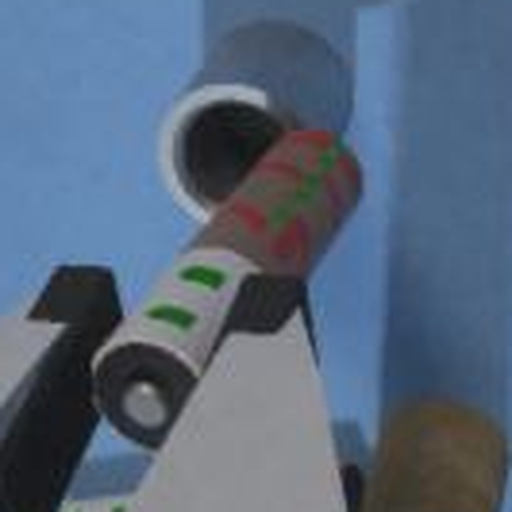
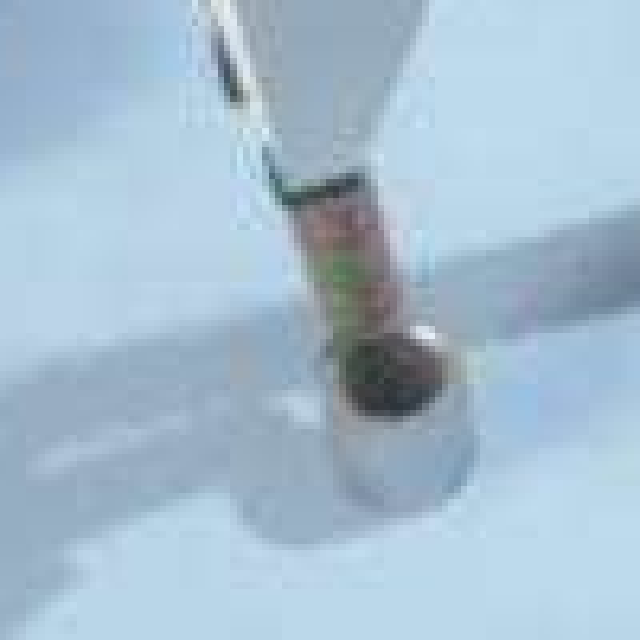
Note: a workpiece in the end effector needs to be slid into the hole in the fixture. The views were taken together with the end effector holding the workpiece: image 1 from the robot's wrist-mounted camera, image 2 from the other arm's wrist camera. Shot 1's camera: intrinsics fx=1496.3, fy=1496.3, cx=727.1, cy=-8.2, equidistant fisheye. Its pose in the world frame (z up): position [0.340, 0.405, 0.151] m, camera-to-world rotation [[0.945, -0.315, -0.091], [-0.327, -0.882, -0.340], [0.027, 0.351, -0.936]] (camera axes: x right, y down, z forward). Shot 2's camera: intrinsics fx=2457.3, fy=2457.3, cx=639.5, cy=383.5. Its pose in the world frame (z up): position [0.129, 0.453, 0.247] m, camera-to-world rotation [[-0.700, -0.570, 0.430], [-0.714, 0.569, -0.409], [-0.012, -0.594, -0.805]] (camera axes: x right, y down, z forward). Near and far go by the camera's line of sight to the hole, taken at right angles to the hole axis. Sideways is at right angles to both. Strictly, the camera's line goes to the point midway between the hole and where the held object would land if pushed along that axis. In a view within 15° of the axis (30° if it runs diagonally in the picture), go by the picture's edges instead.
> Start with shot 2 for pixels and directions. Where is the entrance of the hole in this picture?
(390, 370)

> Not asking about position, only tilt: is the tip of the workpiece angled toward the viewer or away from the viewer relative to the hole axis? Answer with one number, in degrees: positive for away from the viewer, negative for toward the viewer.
+4.9

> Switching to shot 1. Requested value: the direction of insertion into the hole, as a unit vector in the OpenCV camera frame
[-0.03, -0.35, 0.94]

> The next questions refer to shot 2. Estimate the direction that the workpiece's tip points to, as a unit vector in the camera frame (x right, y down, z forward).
[0.06, 0.51, 0.86]

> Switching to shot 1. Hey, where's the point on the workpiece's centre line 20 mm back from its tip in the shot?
(250, 262)

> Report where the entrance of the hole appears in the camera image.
(237, 162)

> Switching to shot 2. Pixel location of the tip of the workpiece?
(359, 300)

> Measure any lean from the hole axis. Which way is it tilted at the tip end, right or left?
right

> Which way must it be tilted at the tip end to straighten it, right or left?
left

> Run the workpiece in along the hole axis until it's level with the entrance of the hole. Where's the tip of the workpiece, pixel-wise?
(362, 315)

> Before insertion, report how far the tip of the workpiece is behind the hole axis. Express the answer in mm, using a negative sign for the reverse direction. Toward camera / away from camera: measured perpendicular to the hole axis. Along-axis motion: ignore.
+9

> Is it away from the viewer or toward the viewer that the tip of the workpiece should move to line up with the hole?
Toward

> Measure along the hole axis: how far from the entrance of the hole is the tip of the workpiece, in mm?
3 mm

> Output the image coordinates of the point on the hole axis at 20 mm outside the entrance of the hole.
(373, 261)

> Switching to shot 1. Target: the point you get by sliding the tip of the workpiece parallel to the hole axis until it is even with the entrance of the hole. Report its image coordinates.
(321, 163)

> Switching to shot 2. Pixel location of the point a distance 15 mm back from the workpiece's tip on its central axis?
(338, 228)

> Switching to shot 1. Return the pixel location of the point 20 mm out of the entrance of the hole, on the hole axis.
(181, 261)

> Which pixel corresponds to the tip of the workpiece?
(315, 176)
